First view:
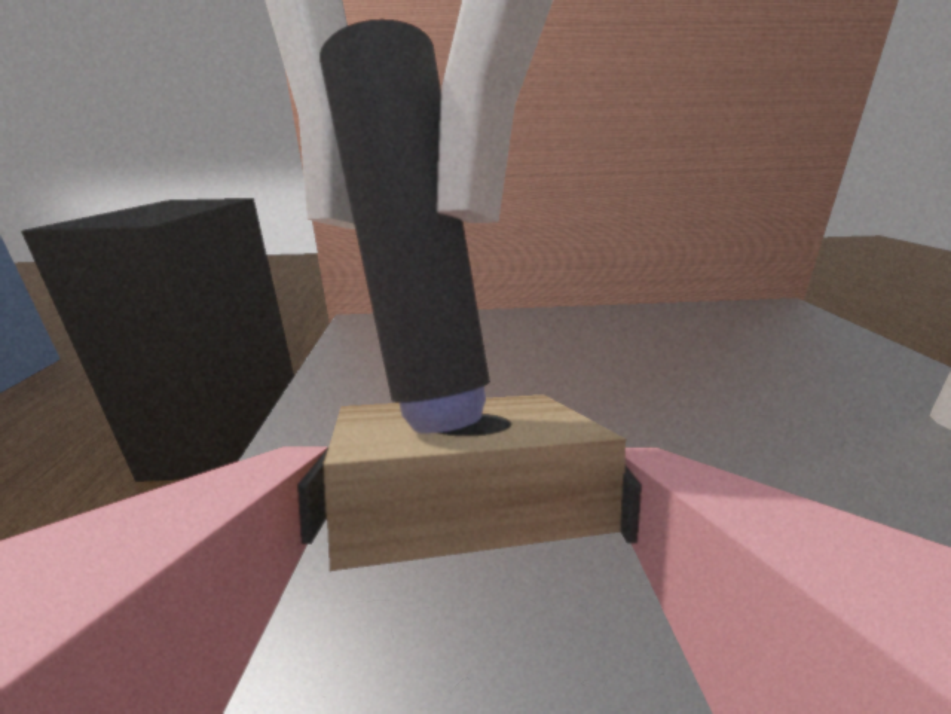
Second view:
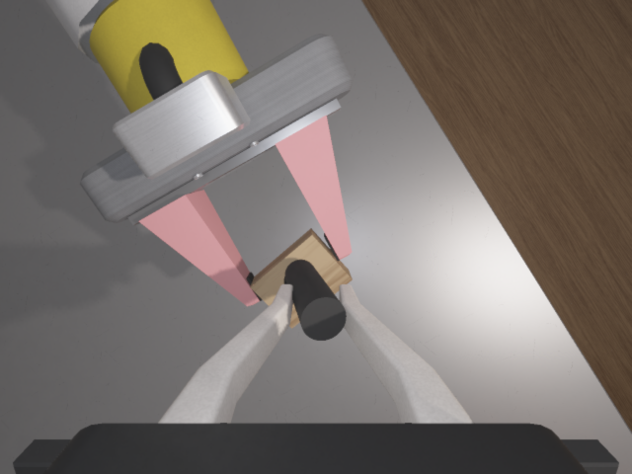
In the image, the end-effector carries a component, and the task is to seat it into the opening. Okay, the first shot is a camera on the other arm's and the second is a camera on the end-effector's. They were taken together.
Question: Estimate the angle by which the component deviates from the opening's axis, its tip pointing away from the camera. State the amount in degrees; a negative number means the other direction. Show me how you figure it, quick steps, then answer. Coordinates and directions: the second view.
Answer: Tip at [298, 271]
50 mm back along its center line: [318, 308]
If it were straight, that would be at [297, 315]
The difference has a component of 5.8 px toward the camera
At about 2.2 px/mm, that's 5.8 / 2.2 = 2.6 mm
Its back end leans asin(2.6 / 50) = 3° that way, so its tip points away from the camera
Answer: 3
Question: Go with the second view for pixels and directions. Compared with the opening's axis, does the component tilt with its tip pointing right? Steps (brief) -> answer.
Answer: Tip at [298, 271]
50 mm back along its center line: [318, 308]
If it were straight, that would be at [297, 315]
The difference has a component of 20.4 px right
At about 2.44 px/mm, that's 20.4 / 2.44 = 8.4 mm
Its back end leans asin(8.4 / 50) = 10° that way, so its tip points left
Answer: no
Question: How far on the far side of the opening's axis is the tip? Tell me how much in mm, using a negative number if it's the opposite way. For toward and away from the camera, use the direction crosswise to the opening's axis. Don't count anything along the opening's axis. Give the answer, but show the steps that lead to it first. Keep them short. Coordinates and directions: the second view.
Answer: The second view: tip at [298, 271], opening at [298, 280]
The first view: tip at [447, 422], opening at [468, 423]
Let g be the gap along the axis, d the offset away from the second view's camera, and s the offset to the right in the second view
s ≈ 0.2 mm
In the second view it looks -5.4 mm out along the axis: 0.39 g + 0.92 d = -5.4
In the first view it looks 0.2 mm out along the axis: 0.96 g + 0.23 d + 0.14 s = 0.2
Solving: g = 1.8 mm, d = -6.6 mm
Answer: -6.6
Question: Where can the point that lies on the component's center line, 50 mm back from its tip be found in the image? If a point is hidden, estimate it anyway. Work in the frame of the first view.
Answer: [390, 120]
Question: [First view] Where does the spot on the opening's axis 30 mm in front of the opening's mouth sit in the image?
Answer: [466, 255]
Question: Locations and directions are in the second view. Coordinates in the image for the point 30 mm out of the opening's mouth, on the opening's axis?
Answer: [297, 305]
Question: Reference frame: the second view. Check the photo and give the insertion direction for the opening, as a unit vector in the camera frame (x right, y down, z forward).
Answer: [-0.05, -0.26, 0.96]
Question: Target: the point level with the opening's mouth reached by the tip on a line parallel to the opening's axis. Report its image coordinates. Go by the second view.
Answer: [298, 269]
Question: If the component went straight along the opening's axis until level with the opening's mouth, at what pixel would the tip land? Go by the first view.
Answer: [447, 432]
